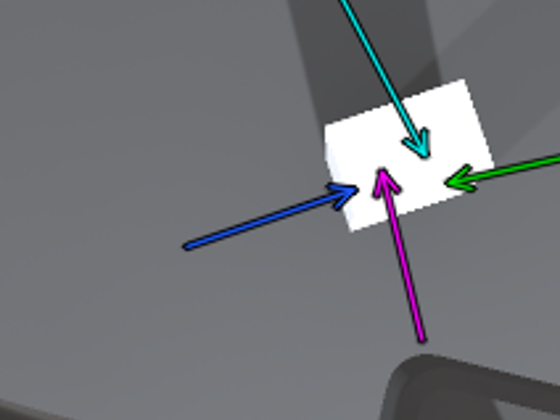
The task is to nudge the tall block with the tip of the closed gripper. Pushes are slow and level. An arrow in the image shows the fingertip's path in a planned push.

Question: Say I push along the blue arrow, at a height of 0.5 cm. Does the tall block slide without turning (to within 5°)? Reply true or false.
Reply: true
